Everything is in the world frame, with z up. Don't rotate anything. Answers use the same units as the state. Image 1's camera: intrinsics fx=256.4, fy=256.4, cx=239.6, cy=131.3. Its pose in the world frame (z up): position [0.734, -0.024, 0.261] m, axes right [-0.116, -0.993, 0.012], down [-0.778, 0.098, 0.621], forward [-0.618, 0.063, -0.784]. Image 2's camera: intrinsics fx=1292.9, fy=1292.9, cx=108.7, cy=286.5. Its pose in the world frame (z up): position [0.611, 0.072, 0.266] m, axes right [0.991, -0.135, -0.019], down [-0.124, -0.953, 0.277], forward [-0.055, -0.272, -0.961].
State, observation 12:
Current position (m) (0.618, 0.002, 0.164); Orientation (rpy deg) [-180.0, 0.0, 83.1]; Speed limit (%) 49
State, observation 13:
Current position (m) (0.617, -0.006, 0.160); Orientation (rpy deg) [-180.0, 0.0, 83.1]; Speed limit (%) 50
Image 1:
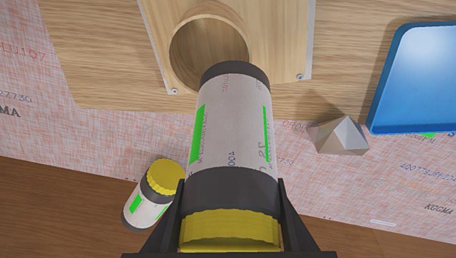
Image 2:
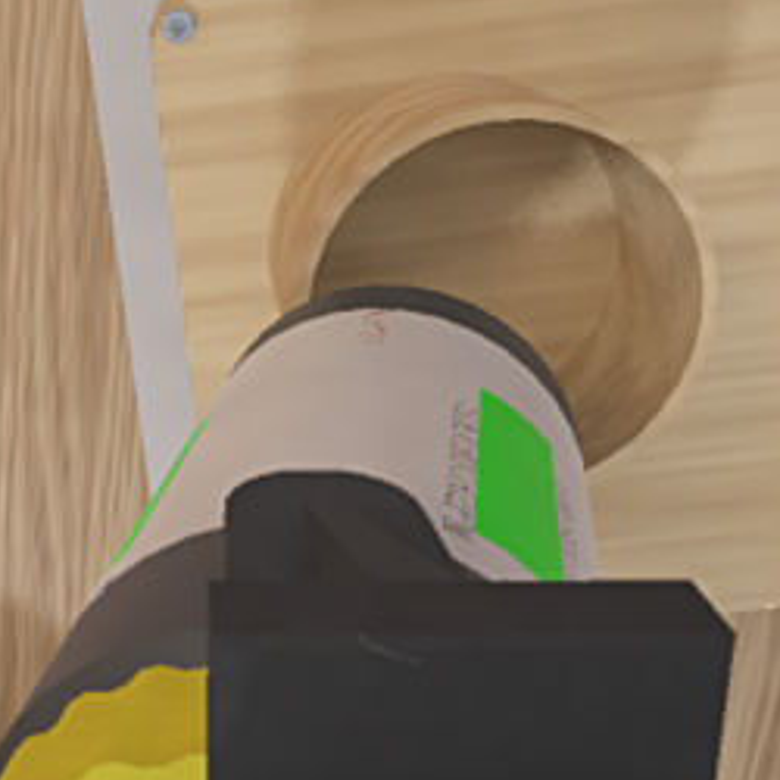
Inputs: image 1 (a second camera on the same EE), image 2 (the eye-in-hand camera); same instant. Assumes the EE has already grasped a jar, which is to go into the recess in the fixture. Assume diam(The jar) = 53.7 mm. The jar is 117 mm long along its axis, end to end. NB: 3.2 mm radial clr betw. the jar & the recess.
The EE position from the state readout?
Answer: (0.617, -0.006, 0.160)
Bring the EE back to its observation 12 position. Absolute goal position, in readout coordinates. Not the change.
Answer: (0.618, 0.002, 0.164)
